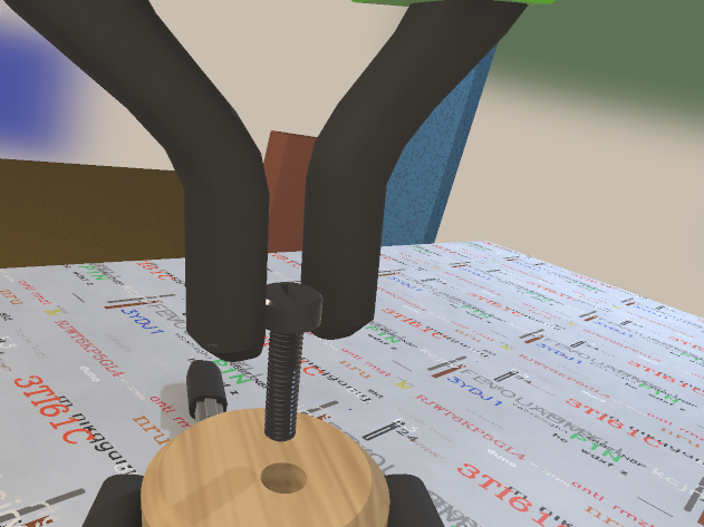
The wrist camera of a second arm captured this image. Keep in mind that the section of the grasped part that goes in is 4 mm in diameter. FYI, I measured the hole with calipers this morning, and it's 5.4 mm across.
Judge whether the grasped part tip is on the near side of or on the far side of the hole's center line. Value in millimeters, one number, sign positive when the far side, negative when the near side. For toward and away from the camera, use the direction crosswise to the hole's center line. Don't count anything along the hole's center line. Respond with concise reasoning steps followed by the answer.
Tip at (279,432), hole at (283,477)
Gap along the axis ≈ 2.6 mm
Pushed straight in, it lands at (278,450)
Its miss has a component of 27.0 px to the far side
Scale that way ≈ 5.34 px/mm
Offset = 27.0 / 5.34 = 5.1 mm
Answer: +5.1
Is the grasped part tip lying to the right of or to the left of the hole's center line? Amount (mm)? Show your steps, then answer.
Tip at (279,432), hole at (283,477)
Gap along the axis ≈ 2.6 mm
Pushed straight in, it lands at (278,450)
Its miss has a component of 6.2 px left
Scale that way ≈ 8.33 px/mm
Offset = 6.2 / 8.33 = 0.7 mm
Answer: 0.7 mm left
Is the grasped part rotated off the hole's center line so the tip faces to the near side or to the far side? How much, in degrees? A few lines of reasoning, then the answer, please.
If it were straight, the grasped part would be seen about 55° from end-on
It's seen about 56° from end-on
Its rear end leans 56 - 55 = 1° to the far side, so its tip points to the near side
Answer: 1° to the near side
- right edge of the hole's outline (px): (307,479)
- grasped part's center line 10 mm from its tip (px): (284,360)
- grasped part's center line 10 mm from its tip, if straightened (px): (283,360)
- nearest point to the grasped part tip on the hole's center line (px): (284,459)
